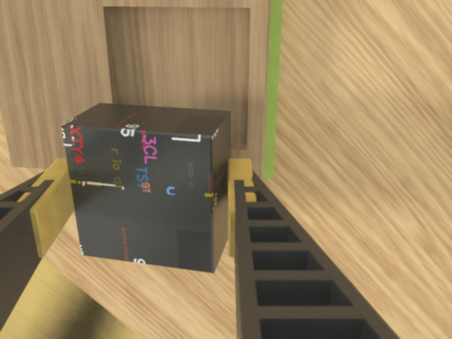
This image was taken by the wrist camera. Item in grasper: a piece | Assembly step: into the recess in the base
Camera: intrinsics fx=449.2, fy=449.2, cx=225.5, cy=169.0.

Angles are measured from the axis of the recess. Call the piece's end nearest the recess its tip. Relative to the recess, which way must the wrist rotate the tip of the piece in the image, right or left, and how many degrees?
Left, 7 degrees
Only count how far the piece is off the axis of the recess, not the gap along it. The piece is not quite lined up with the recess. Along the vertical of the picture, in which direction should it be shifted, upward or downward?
Upward
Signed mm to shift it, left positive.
-3.0 mm
